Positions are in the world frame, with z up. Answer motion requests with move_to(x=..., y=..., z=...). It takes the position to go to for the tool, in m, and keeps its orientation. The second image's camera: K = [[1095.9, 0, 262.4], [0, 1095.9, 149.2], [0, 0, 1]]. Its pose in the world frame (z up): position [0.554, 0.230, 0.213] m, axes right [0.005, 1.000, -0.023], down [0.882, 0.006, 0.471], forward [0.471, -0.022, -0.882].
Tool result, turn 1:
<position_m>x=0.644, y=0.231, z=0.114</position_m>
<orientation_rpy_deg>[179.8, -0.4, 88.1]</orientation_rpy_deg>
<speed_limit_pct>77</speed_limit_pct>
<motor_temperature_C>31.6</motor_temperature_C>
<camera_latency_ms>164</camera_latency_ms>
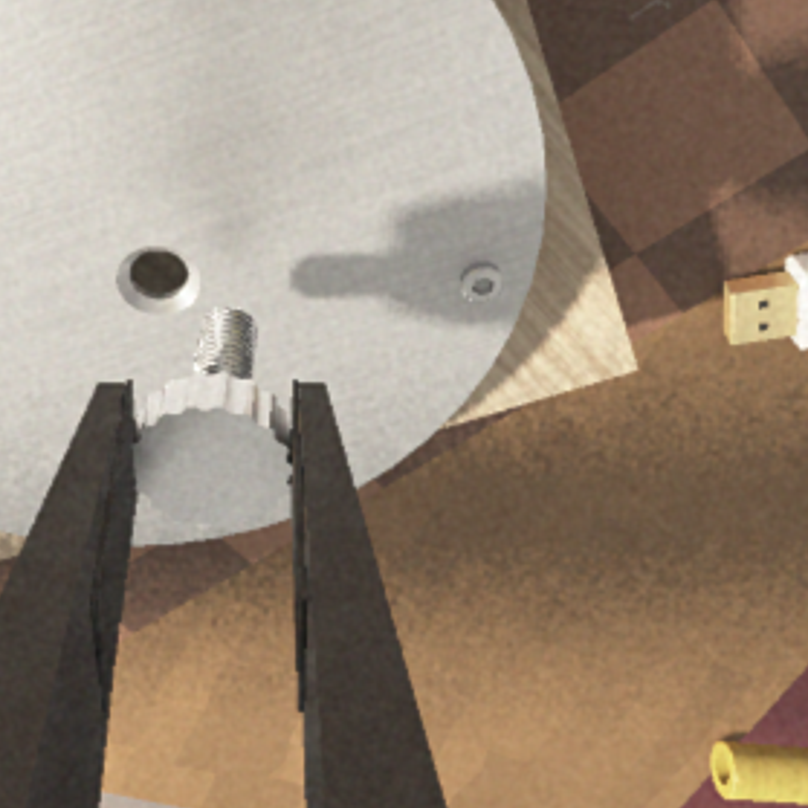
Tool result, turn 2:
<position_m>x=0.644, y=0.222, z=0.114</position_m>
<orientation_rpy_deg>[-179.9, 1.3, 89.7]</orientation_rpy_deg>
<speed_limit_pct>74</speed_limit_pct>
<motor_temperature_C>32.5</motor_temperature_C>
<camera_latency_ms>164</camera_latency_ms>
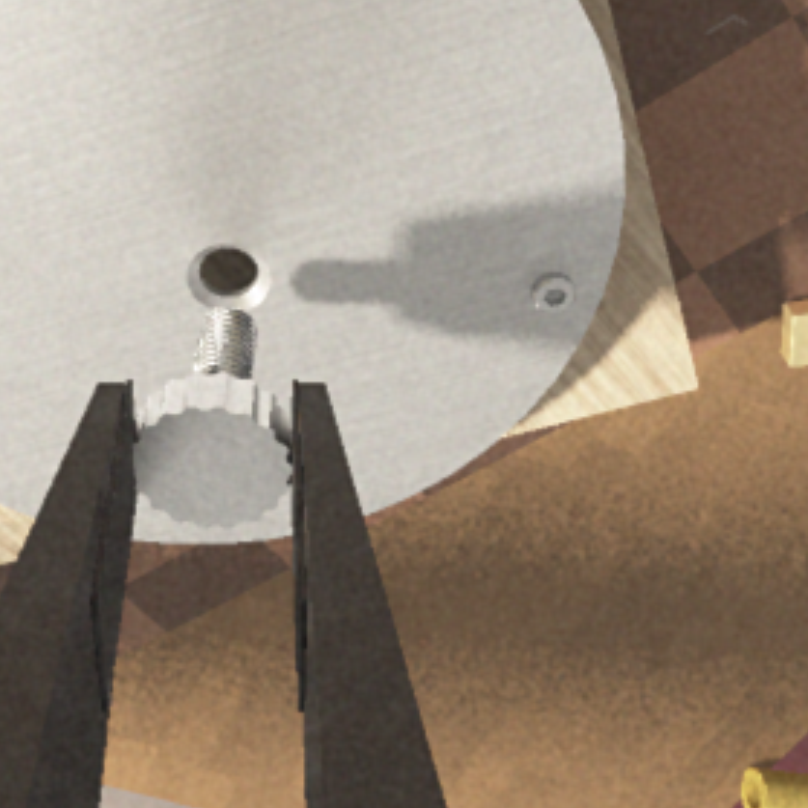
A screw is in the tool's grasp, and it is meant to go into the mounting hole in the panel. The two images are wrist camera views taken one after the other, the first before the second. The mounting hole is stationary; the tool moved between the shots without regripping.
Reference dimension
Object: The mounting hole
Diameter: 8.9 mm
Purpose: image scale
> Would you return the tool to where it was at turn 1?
move_to(x=0.644, y=0.231, z=0.114)

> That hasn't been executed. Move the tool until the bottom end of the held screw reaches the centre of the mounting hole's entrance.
move_to(x=0.644, y=0.221, z=0.102)
